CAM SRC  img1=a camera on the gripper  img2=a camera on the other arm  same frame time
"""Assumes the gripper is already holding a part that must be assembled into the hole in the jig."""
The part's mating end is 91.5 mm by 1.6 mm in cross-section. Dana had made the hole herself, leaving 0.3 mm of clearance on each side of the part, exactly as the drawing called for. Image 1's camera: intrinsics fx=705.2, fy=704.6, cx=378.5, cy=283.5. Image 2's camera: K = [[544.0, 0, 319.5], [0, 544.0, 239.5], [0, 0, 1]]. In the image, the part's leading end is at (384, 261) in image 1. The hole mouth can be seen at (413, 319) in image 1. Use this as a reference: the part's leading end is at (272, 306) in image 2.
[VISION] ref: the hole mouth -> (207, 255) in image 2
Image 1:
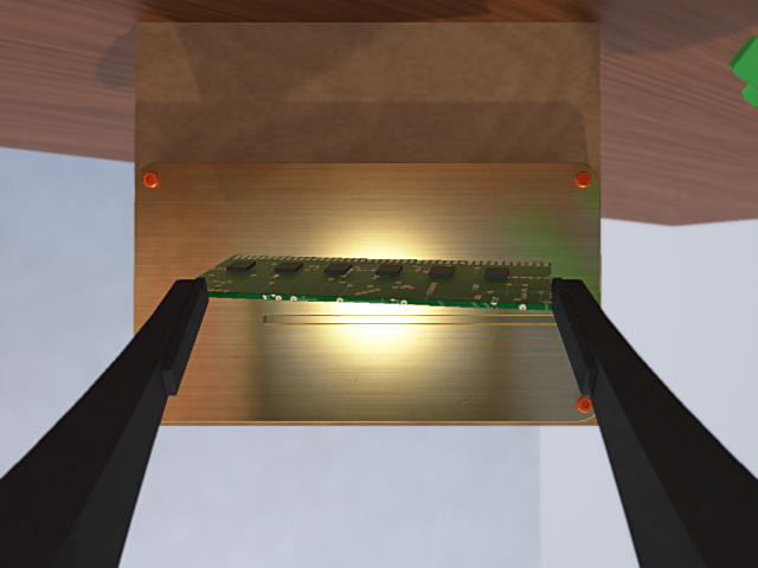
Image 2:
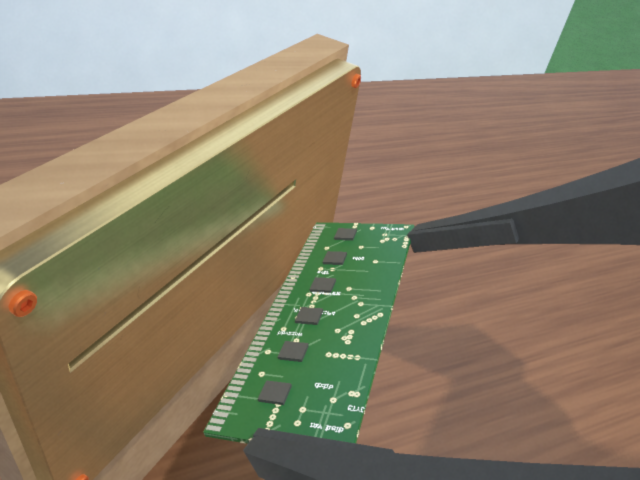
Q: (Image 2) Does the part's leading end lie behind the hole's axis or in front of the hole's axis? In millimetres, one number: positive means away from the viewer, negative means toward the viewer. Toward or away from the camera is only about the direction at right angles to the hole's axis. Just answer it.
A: 18.8

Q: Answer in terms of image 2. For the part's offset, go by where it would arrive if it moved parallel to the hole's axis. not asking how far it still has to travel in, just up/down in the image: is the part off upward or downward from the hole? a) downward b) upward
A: a

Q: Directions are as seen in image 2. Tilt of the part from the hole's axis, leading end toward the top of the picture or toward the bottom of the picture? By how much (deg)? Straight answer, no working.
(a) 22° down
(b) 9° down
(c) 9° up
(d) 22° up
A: a

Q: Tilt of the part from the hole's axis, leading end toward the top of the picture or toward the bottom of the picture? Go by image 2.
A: down

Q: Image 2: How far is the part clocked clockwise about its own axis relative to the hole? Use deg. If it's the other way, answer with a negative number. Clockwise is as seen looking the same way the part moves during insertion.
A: 0
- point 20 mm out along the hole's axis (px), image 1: (417, 321)
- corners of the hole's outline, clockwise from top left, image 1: (269, 316), (558, 316), (558, 323), (269, 323)
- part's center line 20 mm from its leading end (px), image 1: (367, 281)
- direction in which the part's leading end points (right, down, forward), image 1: [0.23, -0.29, 0.93]
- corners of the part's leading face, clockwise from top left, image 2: (314, 225), (314, 229), (208, 428), (206, 424)
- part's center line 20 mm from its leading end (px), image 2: (336, 311)
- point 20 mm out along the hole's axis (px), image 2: (266, 287)
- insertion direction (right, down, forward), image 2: [-0.86, -0.41, 0.31]
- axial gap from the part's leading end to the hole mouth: 17.4 mm
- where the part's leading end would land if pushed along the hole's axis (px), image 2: (225, 280)
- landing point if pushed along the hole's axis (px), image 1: (384, 264)
